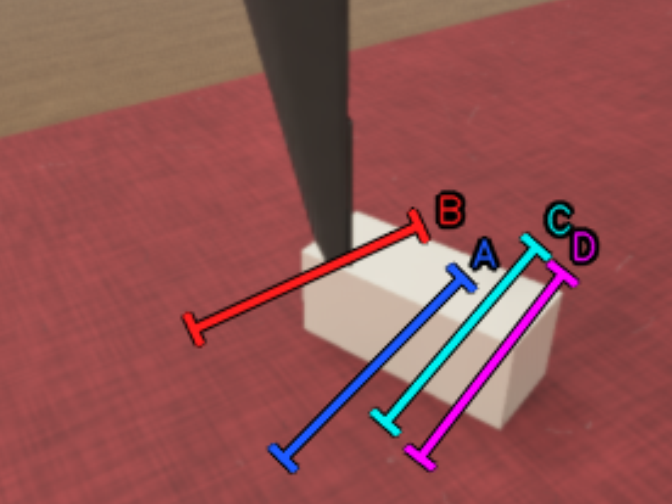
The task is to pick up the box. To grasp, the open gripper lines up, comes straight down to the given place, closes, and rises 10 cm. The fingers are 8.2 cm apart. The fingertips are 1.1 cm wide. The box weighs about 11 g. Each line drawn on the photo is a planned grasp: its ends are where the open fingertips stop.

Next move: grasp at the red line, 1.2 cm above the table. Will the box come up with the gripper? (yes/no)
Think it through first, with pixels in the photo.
Open fingertips: (193, 329) and (418, 226)
Way in: clear.
The fingers overlap it by 1.6 cm from their tips.
They meet a corner or a slope.
That's too steep for friction to hold.
Answer: no
